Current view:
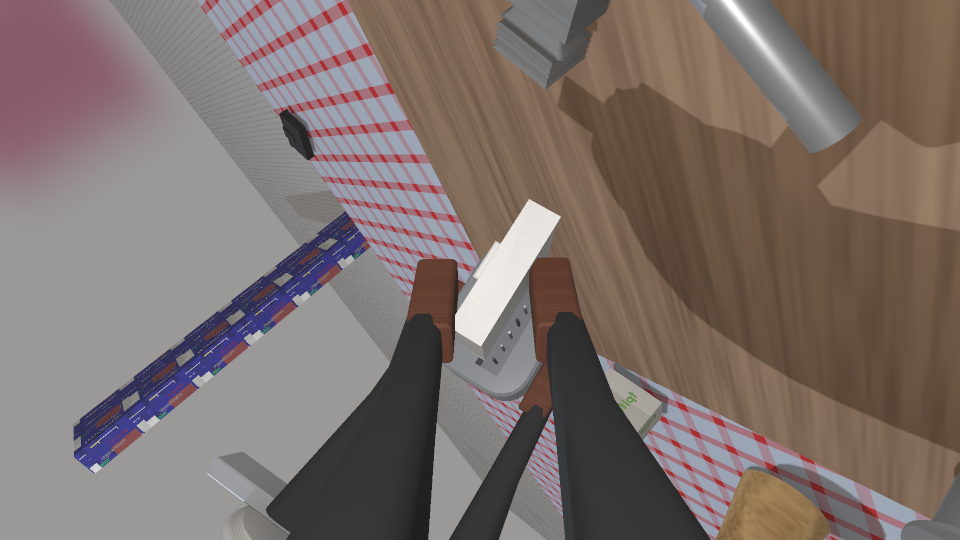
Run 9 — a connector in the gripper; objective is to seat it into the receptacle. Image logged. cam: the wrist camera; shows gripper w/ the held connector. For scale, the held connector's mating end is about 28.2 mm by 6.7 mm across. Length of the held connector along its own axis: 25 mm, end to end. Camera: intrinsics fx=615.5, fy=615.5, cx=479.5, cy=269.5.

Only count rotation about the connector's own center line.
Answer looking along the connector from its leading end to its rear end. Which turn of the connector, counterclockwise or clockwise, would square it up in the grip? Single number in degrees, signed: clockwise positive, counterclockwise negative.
32
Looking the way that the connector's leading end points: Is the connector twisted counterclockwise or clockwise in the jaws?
Clockwise
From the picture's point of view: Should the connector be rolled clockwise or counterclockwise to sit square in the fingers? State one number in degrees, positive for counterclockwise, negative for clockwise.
32
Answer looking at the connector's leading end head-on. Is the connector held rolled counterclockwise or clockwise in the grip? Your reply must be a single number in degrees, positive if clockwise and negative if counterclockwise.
-32
